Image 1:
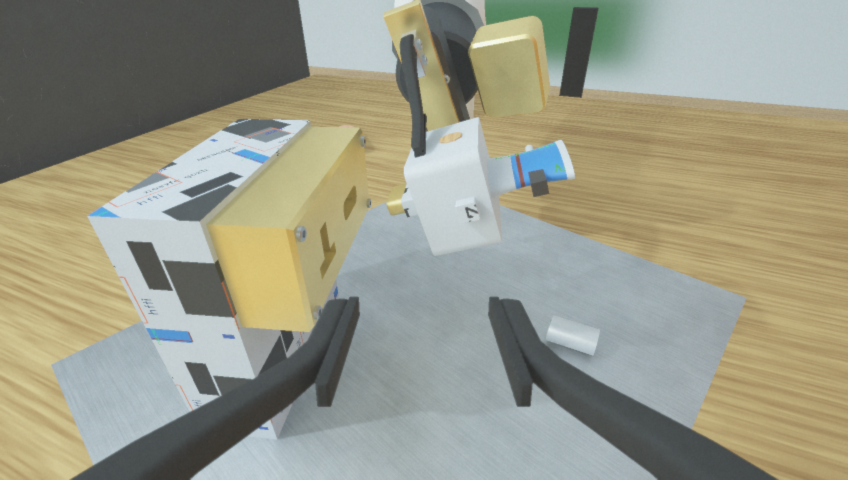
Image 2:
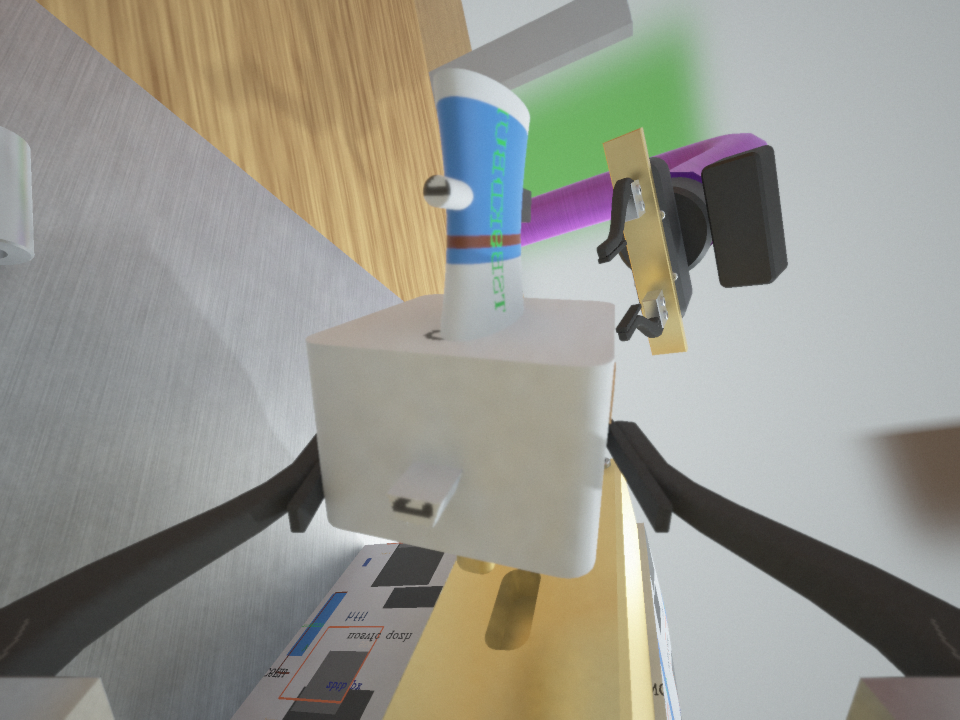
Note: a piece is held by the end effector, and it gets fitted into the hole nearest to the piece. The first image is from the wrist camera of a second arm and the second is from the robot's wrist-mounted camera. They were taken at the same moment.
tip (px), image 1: (392, 201)
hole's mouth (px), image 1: (350, 202)
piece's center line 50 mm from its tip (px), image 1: (492, 176)
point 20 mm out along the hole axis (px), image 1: (390, 203)
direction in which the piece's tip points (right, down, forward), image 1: [-0.94, 0.20, 0.26]
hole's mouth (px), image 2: (514, 605)
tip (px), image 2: (486, 539)
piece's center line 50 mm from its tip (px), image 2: (487, 312)
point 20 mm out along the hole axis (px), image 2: (490, 531)
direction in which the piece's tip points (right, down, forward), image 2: [0.00, 0.96, 0.29]
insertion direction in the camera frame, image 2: [0.29, 0.94, 0.20]
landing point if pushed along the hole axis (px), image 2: (511, 616)
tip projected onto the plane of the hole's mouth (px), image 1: (352, 199)
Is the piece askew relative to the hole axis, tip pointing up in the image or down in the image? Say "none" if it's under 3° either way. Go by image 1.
down
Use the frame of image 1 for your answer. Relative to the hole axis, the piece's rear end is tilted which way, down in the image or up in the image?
up
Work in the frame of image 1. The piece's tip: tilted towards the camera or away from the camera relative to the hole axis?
away
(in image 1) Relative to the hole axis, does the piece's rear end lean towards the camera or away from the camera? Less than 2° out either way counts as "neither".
towards
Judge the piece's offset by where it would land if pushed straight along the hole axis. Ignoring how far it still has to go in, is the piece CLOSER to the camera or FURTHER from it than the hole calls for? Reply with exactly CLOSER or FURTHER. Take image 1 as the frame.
FURTHER
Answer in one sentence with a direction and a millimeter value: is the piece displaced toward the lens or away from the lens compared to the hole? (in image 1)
It is displaced 2.7 mm away from the lens.
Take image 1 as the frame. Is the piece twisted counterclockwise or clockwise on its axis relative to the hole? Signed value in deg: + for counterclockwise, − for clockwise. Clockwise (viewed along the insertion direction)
-1
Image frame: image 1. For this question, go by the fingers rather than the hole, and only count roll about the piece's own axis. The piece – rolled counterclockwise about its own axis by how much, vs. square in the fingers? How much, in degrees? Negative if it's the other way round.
-17
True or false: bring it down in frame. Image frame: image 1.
True
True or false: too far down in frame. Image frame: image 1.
False
